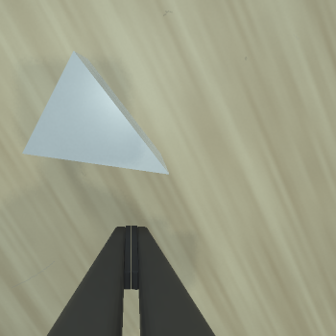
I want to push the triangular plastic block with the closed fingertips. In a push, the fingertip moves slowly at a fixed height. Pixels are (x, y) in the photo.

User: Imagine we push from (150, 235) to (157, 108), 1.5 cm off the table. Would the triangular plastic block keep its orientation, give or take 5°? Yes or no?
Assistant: No
